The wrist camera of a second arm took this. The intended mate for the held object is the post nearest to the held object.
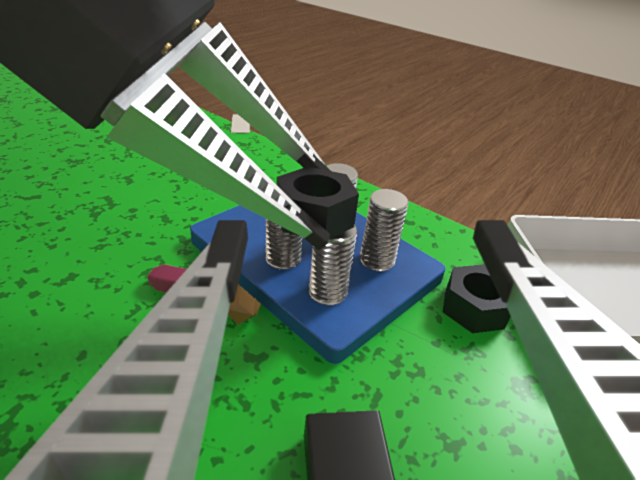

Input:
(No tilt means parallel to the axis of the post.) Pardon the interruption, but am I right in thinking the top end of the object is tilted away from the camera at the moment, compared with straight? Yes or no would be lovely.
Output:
Yes
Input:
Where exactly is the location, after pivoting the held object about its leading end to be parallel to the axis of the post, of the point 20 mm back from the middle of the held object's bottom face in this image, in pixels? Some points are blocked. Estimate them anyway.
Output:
[317, 186]
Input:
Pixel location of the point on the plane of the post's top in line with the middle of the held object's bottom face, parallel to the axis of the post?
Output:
[313, 223]
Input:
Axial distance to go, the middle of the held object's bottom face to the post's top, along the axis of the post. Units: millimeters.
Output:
3.3 mm
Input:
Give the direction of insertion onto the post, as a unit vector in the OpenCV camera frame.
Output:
[-0.08, 0.79, 0.61]
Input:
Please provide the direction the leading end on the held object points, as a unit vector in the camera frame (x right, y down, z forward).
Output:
[-0.08, 0.82, 0.56]
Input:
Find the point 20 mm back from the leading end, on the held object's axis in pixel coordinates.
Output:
[317, 185]
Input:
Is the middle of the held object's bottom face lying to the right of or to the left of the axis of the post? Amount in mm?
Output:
Left, 12.2 mm
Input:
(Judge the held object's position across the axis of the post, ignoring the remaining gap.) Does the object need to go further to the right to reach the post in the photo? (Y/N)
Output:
Y
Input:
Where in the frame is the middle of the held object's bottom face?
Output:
[314, 218]
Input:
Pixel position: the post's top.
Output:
[336, 227]
